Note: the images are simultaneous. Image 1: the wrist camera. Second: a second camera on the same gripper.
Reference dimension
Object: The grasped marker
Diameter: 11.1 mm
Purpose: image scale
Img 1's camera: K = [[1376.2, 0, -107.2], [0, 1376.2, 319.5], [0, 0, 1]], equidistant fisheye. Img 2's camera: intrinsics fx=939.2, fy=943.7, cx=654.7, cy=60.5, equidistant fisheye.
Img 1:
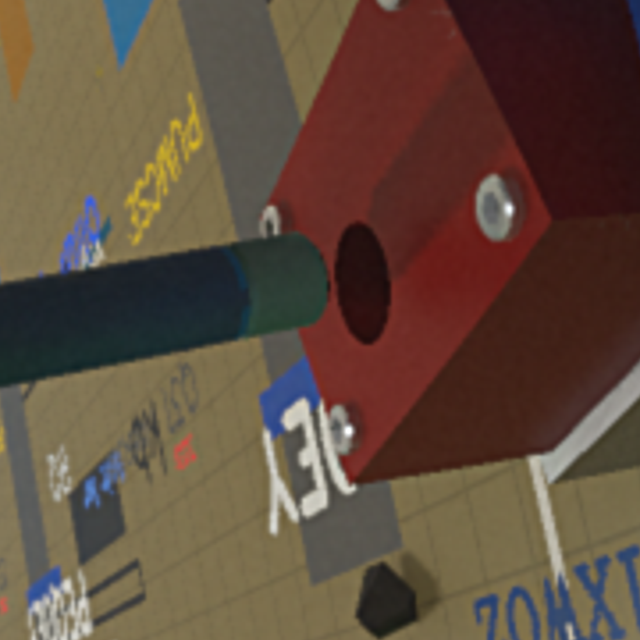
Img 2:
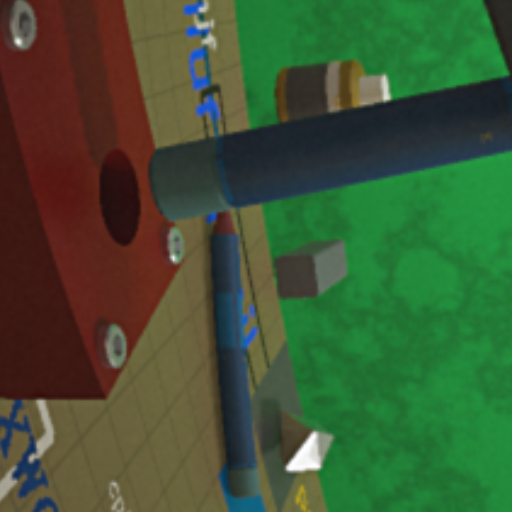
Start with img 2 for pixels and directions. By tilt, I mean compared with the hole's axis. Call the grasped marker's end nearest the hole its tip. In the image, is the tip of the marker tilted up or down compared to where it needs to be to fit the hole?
down

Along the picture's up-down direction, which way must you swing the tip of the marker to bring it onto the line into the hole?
Upward

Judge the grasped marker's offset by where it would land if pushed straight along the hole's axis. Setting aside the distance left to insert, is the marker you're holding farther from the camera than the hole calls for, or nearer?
Nearer

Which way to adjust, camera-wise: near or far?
Far.

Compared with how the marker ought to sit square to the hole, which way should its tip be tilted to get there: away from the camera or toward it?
Away from the camera

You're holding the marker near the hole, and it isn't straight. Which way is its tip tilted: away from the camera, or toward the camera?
toward
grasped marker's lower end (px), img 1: (308, 277)
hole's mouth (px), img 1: (361, 283)
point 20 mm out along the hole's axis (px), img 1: (207, 299)
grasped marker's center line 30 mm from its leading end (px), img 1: (75, 321)
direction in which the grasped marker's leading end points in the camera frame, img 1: [0.96, -0.17, 0.24]
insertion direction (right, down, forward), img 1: [0.99, -0.10, 0.12]
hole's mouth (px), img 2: (120, 197)
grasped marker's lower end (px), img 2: (159, 186)
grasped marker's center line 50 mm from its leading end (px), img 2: (477, 120)
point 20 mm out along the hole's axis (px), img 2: (238, 187)
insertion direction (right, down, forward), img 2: [-0.99, 0.10, -0.12]
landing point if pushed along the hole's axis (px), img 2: (116, 189)
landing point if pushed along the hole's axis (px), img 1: (364, 272)
